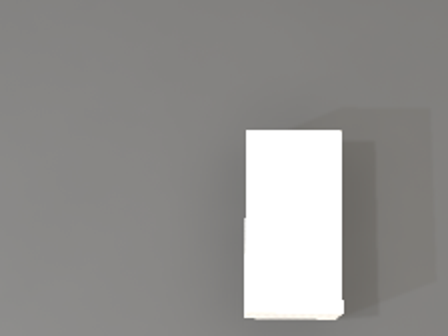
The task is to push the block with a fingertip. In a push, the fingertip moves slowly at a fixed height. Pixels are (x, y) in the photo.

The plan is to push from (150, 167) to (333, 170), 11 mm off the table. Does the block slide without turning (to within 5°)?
No
